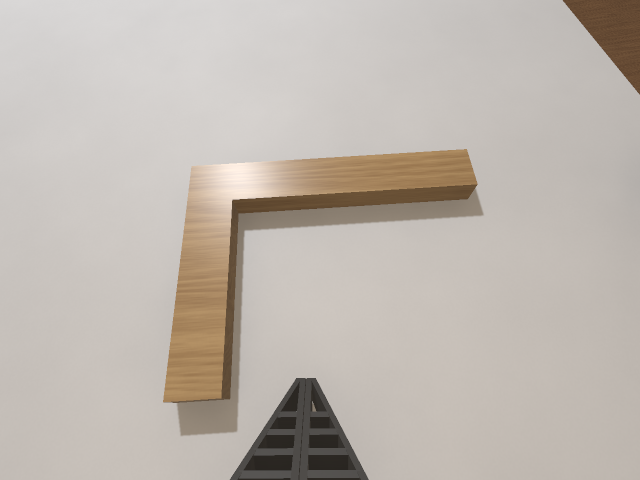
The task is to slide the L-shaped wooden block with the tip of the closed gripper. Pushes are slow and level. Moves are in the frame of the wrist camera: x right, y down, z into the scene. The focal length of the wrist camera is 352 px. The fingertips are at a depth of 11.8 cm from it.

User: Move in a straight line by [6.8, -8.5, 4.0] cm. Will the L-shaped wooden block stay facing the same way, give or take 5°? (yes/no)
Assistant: no

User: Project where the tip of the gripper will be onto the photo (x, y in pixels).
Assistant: [461, 161]

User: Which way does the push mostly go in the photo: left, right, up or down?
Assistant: up

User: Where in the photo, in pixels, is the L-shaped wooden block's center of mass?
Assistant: [287, 221]

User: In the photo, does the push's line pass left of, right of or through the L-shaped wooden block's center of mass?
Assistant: Right of it

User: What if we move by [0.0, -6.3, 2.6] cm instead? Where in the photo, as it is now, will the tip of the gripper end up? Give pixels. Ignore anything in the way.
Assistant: [308, 208]
